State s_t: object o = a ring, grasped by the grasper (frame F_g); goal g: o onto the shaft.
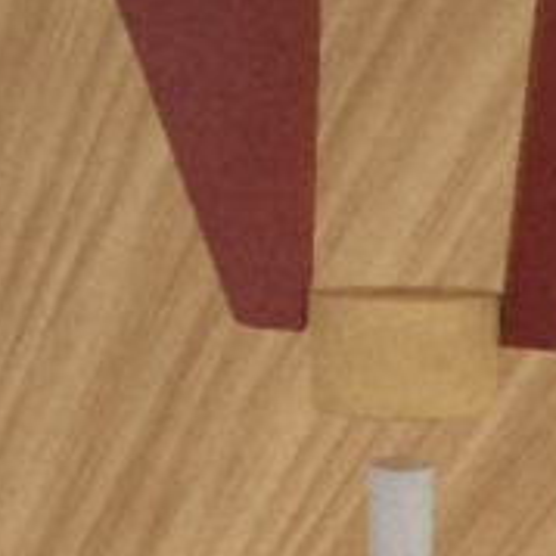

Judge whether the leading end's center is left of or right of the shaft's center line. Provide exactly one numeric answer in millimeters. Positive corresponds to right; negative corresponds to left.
0
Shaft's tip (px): (401, 464)
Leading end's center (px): (402, 403)
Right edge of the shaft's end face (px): (434, 464)
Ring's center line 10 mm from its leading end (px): (404, 303)
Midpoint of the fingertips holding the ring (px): (402, 330)
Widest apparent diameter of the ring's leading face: 184 px
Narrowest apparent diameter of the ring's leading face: 33 px
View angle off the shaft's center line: 77.0°
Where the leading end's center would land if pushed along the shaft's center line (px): (400, 464)
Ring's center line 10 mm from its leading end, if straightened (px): (404, 303)
